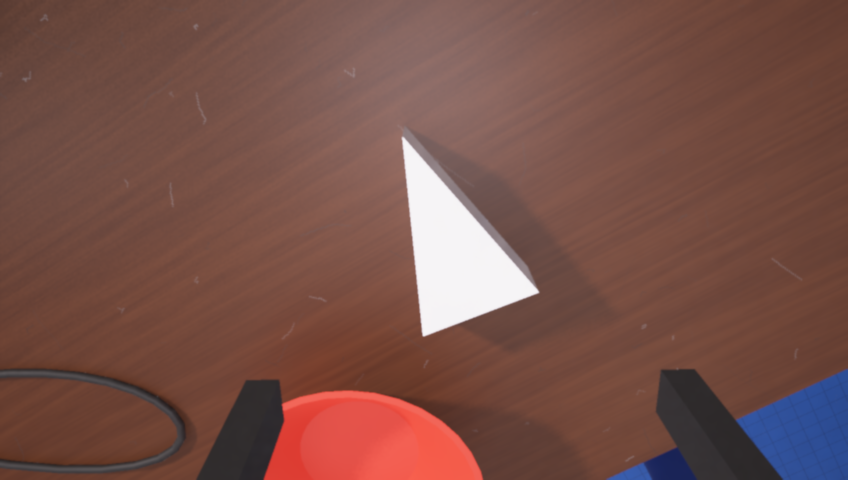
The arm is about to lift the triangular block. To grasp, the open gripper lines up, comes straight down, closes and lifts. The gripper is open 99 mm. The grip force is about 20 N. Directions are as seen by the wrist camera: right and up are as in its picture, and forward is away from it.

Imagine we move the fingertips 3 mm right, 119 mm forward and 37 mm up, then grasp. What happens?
It's held firmly, and lifts cleanly.

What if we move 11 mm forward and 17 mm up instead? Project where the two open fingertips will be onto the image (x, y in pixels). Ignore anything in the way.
(293, 326) and (641, 317)

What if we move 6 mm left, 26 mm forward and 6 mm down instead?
(284, 393) and (602, 386)

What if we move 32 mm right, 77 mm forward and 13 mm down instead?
(410, 377) and (660, 371)

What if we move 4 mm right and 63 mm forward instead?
(334, 351) and (600, 345)

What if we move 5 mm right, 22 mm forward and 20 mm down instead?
(318, 443) and (645, 435)

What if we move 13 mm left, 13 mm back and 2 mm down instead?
(216, 419) and (620, 409)

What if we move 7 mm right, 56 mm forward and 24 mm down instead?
(338, 421) and (613, 414)

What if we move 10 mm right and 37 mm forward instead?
(341, 366) and (642, 358)
